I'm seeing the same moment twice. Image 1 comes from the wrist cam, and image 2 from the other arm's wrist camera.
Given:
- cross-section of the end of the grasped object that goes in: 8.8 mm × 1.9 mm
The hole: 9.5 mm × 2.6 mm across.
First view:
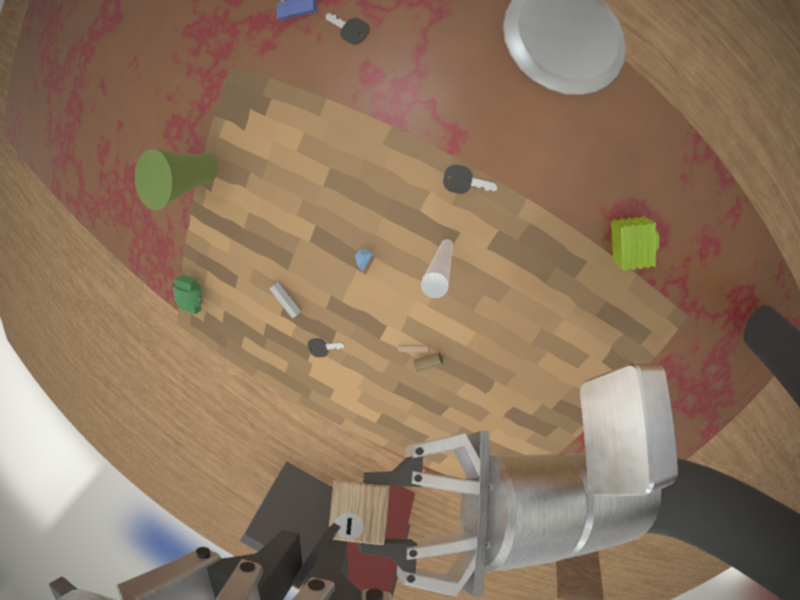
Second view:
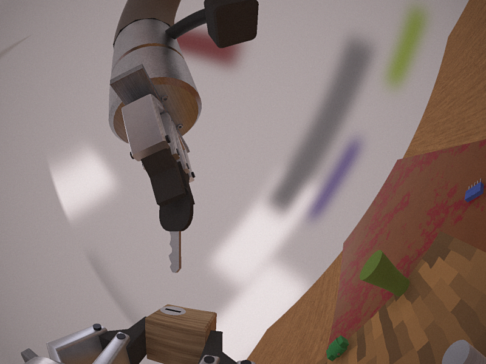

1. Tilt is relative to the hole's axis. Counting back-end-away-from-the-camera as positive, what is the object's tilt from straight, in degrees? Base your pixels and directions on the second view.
2 degrees
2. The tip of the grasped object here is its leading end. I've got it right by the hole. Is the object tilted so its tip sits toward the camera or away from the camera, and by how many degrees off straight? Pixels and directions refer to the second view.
Tip toward the camera, 2°
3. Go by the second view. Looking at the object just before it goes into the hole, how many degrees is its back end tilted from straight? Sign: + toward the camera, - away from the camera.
-2°
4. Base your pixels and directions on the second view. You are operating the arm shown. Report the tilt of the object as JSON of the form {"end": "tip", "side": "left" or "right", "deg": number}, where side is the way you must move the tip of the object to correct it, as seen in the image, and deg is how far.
{"end": "tip", "side": "left", "deg": 5}
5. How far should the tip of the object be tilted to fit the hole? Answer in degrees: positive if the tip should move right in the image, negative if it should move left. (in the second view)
-5°
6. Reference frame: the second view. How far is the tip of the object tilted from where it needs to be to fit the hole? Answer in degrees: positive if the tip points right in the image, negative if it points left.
+5°
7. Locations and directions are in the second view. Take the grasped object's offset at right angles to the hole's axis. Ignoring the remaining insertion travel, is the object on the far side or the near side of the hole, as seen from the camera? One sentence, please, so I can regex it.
It is on the far side.
